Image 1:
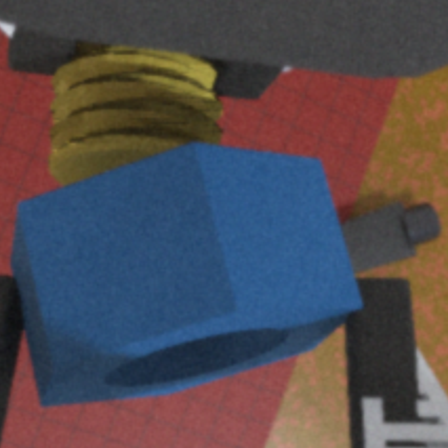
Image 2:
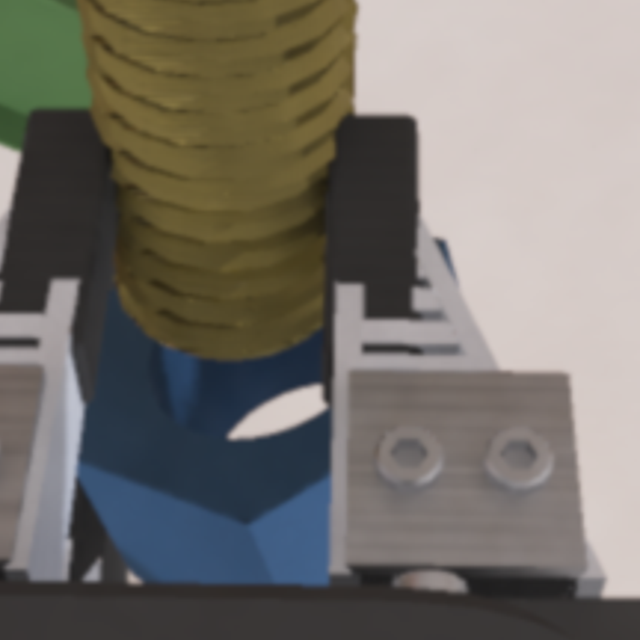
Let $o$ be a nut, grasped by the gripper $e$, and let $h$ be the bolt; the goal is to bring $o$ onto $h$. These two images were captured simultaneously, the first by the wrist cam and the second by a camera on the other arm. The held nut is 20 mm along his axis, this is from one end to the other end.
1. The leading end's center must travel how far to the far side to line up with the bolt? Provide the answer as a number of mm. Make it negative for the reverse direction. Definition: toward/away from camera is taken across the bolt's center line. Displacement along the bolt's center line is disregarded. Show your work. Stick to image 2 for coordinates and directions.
Image 2: leading end at [262, 343], bolt at [234, 274]
Image 1: leading end at [160, 210], bolt at [135, 178]
Let g be the gap along the axis, d the offset away from image 2's camera, and s the offset to the right in image 2
s ≈ 2.5 mm
In image 2 it looks 7.2 mm out along the axis: 0.67 g - 0.74 d + 0.01 s = 7.2
In image 1 it looks 4.1 mm out along the axis: 0.94 g + 0.32 d + 0.08 s = 4.1
Solving: g = 5.7 mm, d = -4.5 mm
=> +4.5
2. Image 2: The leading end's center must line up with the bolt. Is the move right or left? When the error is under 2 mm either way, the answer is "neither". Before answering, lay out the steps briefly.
Leading end at [262, 343], bolt at [234, 274]
Gap along the axis ≈ 5.7 mm
Pushed straight on, it lands at [261, 306]
Its miss has a component of 24.8 px right
Scale that way ≈ 10.06 px/mm
Offset = 24.8 / 10.06 = 2.5 mm
=> Left
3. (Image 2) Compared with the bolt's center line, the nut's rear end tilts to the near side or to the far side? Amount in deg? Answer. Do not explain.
Near side, 6°
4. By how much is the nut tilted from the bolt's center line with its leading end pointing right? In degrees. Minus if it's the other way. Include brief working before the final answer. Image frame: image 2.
Leading end at [262, 343]
20 mm back along its center line: [312, 466]
If it were straight, that would be at [267, 459]
The difference has a component of 44.5 px right
At about 9.13 px/mm, that's 44.5 / 9.13 = 4.9 mm
Its rear end leans asin(4.9 / 20) = 14° that way, so its leading end points left
=> -14
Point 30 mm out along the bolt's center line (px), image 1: [127, 398]
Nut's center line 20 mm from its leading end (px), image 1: [196, 355]
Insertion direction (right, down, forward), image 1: [0.00, -0.97, 0.23]
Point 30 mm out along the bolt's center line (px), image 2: [244, 450]
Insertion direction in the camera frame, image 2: [0.02, -0.72, -0.69]
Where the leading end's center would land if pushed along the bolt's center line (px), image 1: [162, 170]
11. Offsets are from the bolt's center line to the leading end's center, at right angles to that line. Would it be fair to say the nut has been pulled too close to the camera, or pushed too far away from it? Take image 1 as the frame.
pulled
